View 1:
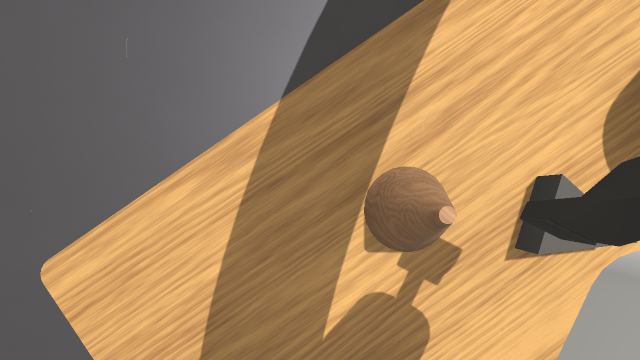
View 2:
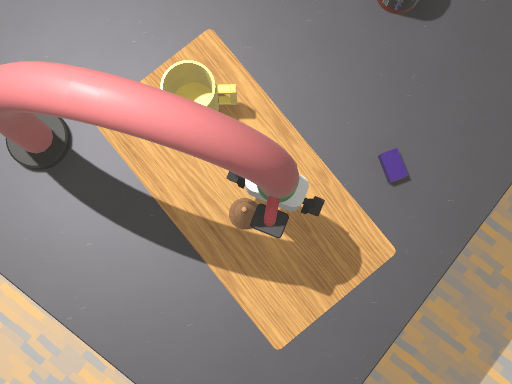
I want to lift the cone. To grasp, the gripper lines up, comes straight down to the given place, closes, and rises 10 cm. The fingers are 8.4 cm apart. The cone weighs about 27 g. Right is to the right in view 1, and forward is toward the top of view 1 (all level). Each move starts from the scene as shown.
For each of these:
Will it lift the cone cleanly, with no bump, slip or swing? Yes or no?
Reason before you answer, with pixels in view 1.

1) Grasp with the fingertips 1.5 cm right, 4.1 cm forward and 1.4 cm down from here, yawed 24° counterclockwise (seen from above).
Open fingertips: (507, 321) and (513, 117)
Their height above the table: 5.1 cm
Way in: clear.
Between the pads: nothing. They close 1.5 cm to the side of it.
Answer: No

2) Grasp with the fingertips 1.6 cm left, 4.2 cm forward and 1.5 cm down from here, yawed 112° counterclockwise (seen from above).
Open fingertips: (334, 205) and (536, 222)
Their height above the table: 5.0 cm
Way in: clear.
The fingers overlap it by 1.9 cm from their tips.
Width at the pads: 1.6 cm
Once gripped, the pads press on it about 15° from head-on.
Weight: about 27 g
Center of mass: (415, 210), 0.0 cm horizontally from the middle of where it's gripped
The pads can hold that.
Answer: Yes

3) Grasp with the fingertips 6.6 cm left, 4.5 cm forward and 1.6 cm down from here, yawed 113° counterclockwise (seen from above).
Open fingertips: (216, 201) and (416, 215)
Their height above the table: 4.9 cm
Way in: a finger hits the cone at (438, 213).
Answer: No

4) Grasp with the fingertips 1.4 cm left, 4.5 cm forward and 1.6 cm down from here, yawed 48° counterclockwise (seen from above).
Open fingertips: (403, 114) and (477, 302)
Their height above the table: 4.9 cm
Way in: clear.
The fingers overlap it by 2.0 cm from their tips.
Width at the pads: 1.7 cm
Once gripped, the pads press on it about 15° from head-on.
Weight: about 27 g
Center of mass: (415, 210), 0.2 cm horizontally from the middle of where it's gripped
The pads can hold that.
Answer: Yes

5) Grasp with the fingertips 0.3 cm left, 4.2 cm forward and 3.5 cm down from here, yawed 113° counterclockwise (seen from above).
Open fingertips: (360, 207) and (540, 220)
Their height above the table: 3.0 cm
Way in: clear.
The fingers overlap it by 3.9 cm from their tips.
Width at the pads: 2.8 cm
Once gripped, the pads press on it about 15° from head-on.
Weight: about 27 g
Center of mass: (415, 210), 0.0 cm horizontally from the middle of where it's gripped
The pads can hold that.
Answer: Yes

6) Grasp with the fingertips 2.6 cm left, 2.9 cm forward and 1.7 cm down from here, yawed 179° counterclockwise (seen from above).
Open fingertips: (365, 336) and (456, 157)
Their height above the table: 4.8 cm
Way in: clear.
The fingers overlap it by 2.1 cm from their tips.
Width at the pads: 1.8 cm
Once gripped, the pads press on it about 15° from head-on.
Weight: about 27 g
Center of mass: (415, 210), 0.1 cm horizontally from the middle of where it's gripped
The pads can hold that.
Answer: Yes
